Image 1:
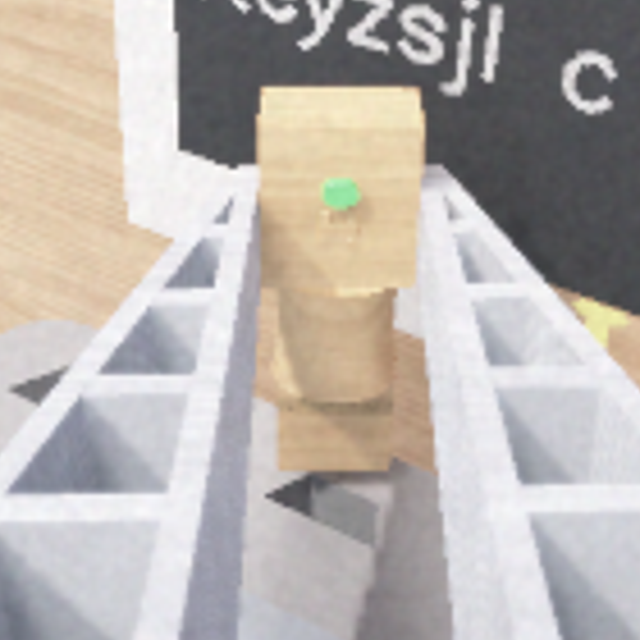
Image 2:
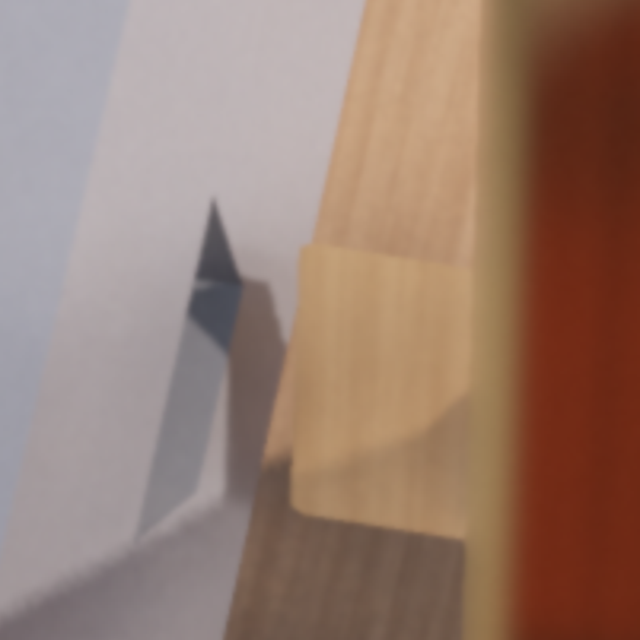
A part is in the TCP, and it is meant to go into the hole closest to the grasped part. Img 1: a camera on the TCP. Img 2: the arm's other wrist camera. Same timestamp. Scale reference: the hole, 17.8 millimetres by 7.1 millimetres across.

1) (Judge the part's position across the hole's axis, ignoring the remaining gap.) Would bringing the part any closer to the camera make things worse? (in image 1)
No
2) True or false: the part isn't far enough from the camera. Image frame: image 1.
False
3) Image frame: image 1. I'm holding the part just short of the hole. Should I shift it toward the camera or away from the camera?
I should shift it toward the camera.
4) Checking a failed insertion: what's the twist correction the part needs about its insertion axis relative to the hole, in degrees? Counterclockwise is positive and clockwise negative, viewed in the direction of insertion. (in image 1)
-30.9°
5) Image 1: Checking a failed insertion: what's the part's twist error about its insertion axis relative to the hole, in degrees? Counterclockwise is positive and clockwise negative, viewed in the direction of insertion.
30.9°
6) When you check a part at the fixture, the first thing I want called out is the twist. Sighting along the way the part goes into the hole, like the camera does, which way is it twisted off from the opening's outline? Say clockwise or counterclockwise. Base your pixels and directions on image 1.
counterclockwise
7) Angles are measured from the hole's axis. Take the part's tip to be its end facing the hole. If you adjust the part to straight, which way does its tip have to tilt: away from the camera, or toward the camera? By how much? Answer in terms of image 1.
Away from the camera, 2.4 degrees
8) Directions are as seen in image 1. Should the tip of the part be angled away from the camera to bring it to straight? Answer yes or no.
yes
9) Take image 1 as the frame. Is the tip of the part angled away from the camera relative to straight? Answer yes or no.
no
